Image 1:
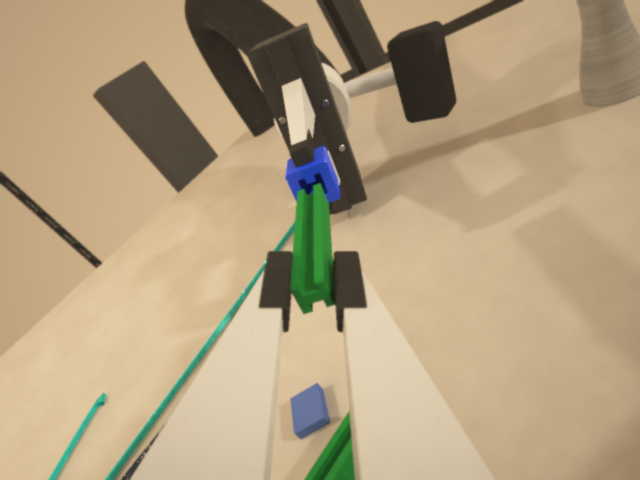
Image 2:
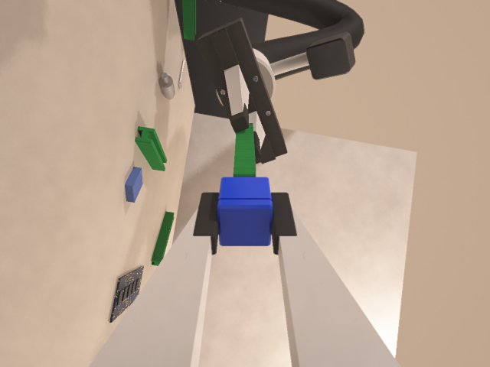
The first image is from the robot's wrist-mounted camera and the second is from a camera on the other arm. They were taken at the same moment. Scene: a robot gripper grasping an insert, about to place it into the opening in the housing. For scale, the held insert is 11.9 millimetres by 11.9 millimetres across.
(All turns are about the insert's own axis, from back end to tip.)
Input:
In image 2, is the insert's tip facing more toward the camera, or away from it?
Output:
Toward
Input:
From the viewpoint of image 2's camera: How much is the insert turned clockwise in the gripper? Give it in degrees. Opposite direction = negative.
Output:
+22
